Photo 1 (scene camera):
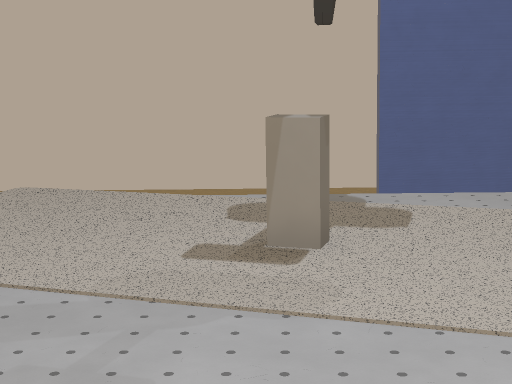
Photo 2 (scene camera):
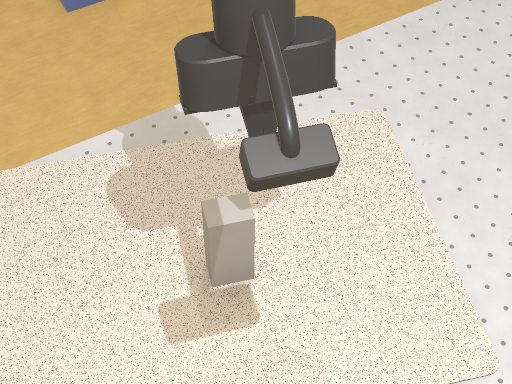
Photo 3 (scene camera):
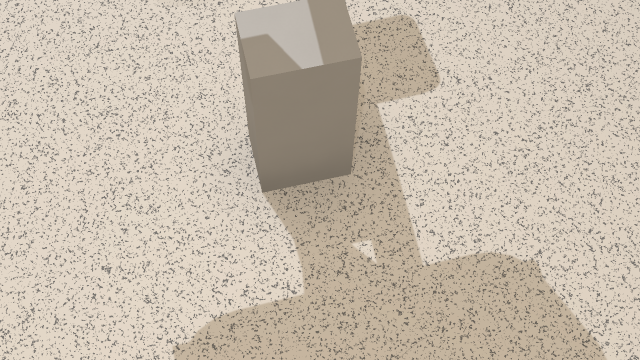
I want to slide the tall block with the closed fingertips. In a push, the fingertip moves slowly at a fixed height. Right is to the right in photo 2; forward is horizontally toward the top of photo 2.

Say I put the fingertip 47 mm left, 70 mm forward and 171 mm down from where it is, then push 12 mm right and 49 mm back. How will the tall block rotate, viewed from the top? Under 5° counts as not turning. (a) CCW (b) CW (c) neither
c

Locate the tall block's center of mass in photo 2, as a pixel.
(228, 241)
